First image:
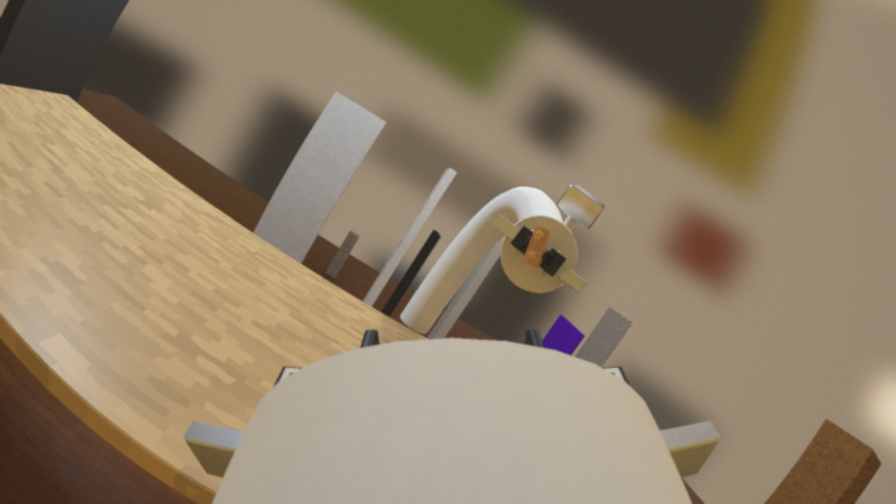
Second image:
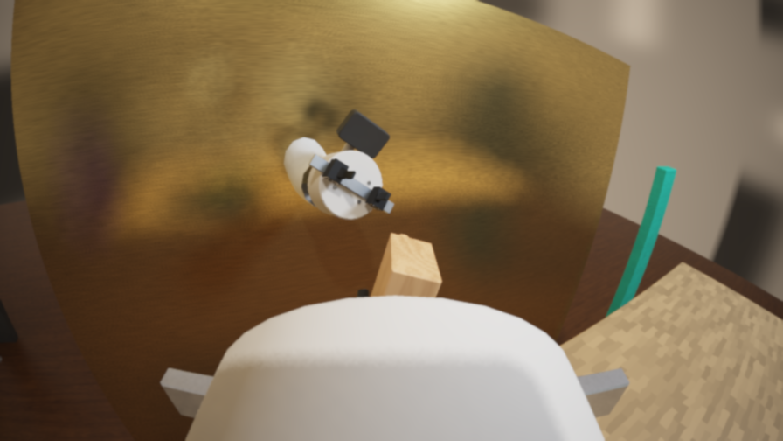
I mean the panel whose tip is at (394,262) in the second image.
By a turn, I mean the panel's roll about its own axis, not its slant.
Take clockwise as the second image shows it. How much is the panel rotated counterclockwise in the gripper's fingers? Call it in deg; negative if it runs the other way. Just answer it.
-17

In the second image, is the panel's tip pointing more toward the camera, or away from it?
Away

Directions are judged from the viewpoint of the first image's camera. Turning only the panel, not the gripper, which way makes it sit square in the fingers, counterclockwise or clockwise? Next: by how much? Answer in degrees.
Clockwise, 17 degrees
